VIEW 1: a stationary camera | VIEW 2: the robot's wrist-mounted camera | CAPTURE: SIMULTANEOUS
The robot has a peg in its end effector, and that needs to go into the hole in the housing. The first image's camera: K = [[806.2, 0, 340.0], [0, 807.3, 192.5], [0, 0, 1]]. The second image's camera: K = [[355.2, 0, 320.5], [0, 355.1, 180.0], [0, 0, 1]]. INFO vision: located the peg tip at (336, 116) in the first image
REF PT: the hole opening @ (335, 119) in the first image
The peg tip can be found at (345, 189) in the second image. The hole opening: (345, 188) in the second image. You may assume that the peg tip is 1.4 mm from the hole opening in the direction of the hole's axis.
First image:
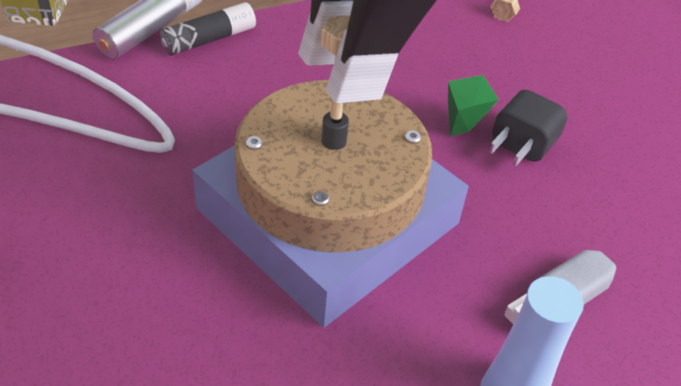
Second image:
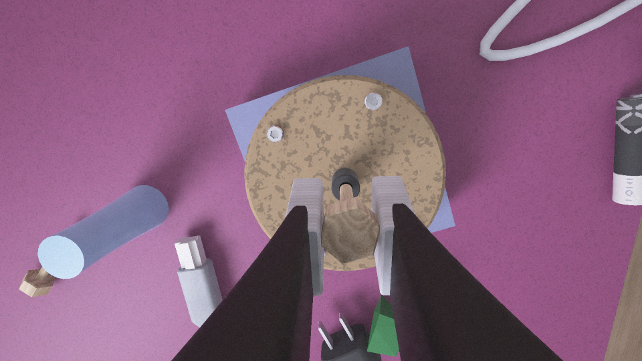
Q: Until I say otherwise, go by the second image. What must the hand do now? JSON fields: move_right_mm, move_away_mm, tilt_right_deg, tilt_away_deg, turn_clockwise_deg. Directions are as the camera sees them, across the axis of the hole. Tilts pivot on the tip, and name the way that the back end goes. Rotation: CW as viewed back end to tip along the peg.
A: {"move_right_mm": 0.0, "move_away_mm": 0.0, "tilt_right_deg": 0, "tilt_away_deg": 0, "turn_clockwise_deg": 0}
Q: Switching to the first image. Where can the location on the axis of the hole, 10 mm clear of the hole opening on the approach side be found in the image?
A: (337, 99)
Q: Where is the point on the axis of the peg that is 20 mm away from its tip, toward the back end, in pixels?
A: (339, 76)
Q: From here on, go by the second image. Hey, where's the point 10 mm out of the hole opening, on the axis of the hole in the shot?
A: (346, 196)
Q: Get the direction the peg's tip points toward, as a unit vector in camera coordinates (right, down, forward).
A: [0.04, -0.24, 0.97]
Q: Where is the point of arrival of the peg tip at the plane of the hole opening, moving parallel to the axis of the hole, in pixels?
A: (345, 188)
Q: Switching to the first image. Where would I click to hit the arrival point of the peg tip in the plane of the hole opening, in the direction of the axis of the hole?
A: (335, 119)
